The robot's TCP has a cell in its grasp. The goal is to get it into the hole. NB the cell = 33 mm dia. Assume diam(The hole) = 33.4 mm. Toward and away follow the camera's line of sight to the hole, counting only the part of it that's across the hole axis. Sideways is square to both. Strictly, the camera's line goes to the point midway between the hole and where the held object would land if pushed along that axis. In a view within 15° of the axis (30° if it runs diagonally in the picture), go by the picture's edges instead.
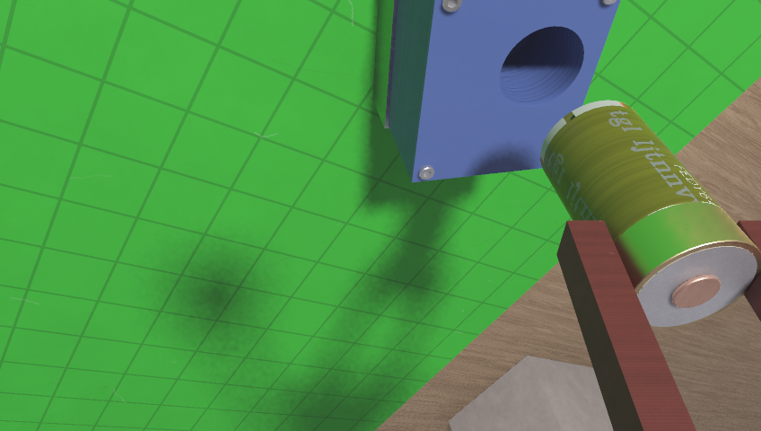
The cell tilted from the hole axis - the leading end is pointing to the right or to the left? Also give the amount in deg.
Right, 2°

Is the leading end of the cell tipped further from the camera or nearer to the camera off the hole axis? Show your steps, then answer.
If it were straight, the cell would be seen about 50° from end-on
It's seen about 45° from end-on
Its rear end leans 50 - 45 = 5° nearer to the camera, so its leading end points further from the camera
Answer: Further

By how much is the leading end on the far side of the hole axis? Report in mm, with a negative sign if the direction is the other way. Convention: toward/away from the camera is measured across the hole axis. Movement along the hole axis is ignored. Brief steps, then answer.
Leading end at (589, 144), hole at (541, 68)
Gap along the axis ≈ 43.1 mm
Pushed straight in, it lands at (533, 76)
Its miss has a component of 0.4 px further from the camera
Scale that way ≈ 1.99 px/mm
Offset = 0.4 / 1.99 = 0.2 mm
Answer: 0.2

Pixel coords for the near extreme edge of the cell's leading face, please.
(564, 115)

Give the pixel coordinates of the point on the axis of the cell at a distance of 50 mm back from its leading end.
(670, 256)

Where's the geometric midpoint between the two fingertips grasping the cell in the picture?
(661, 234)

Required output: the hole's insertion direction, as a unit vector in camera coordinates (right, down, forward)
[-0.23, -0.68, 0.70]

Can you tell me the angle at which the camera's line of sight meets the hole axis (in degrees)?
41°

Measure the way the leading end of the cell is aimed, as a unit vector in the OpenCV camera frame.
[-0.14, -0.67, 0.73]

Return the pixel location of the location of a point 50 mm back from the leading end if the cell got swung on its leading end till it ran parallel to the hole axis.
(683, 258)
